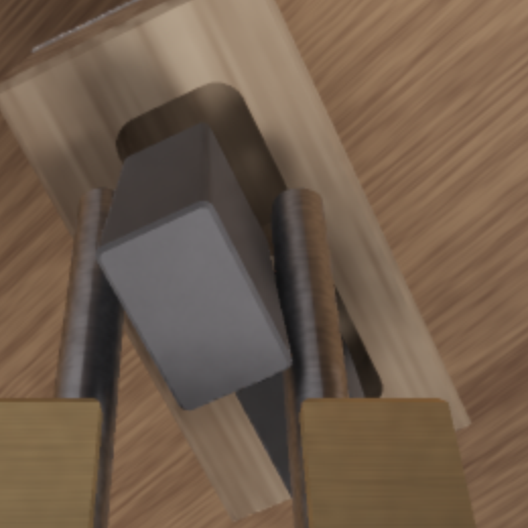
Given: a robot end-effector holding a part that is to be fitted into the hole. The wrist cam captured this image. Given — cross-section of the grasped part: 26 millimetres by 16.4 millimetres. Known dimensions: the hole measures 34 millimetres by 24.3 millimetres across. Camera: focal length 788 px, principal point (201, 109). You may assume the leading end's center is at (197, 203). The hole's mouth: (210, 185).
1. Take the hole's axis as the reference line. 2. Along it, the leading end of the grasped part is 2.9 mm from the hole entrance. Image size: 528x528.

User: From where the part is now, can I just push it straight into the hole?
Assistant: Yes. It's lined up and straight, so slide it straight in.
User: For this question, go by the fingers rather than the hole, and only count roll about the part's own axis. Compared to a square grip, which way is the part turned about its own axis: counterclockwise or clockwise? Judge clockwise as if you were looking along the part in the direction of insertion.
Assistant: counterclockwise
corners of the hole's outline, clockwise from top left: (105, 131), (230, 71), (312, 238), (191, 292)
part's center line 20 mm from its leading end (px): (196, 251)
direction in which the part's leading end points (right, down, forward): [0.00, -0.24, 0.97]
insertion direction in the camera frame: [0.00, -0.24, 0.97]
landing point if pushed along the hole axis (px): (197, 197)
